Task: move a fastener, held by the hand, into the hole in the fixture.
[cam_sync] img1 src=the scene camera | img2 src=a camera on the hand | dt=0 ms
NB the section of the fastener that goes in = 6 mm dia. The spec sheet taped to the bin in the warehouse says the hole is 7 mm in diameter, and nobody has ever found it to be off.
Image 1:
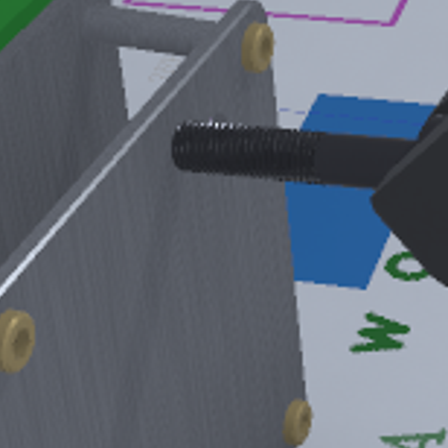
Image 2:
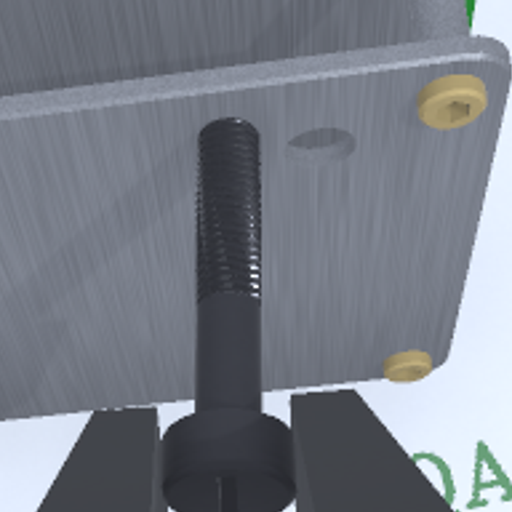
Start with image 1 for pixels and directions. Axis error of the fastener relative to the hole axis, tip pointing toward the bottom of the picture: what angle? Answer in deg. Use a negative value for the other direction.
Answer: 4

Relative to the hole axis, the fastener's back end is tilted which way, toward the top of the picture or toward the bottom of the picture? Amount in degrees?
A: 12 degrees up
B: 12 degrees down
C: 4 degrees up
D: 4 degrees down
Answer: C

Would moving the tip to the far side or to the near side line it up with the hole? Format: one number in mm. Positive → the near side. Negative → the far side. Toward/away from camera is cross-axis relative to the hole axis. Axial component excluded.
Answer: -9.8

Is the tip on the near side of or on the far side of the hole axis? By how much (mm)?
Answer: 9.8 mm to the near side

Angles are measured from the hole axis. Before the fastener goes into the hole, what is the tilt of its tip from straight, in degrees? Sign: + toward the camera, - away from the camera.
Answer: -9°

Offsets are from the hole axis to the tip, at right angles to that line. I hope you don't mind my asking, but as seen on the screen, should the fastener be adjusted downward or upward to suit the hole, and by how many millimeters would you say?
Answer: Upward, 1.2 mm

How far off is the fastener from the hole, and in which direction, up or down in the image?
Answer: 1.2 mm down
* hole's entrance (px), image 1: [215, 141]
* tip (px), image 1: [184, 146]
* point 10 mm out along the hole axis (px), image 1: [291, 154]
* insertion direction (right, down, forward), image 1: [-0.90, -0.12, 0.43]
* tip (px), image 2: [228, 137]
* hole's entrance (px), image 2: [319, 148]
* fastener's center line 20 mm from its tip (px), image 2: [228, 316]
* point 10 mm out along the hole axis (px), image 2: [330, 241]
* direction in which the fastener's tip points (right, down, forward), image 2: [0.03, -0.91, 0.41]
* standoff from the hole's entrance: 0.6 mm
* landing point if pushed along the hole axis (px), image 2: [228, 131]
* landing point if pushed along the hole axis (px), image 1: [179, 145]

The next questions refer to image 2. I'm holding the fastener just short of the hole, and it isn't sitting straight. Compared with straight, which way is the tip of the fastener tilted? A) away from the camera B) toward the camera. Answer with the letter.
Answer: A
